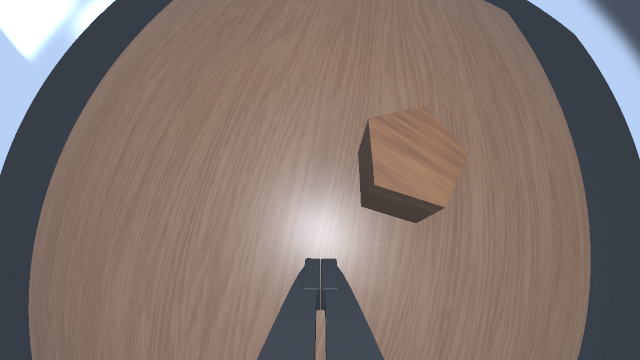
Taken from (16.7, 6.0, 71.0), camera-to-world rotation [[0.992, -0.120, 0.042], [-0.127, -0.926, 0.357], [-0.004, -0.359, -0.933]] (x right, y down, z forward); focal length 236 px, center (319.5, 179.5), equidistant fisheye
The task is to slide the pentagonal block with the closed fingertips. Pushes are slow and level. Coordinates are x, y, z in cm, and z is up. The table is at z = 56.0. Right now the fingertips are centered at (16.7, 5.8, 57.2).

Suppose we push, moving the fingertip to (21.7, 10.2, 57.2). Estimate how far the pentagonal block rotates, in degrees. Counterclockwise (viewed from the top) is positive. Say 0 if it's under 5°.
0

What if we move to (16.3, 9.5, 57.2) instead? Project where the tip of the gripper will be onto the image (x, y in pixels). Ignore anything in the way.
(306, 208)
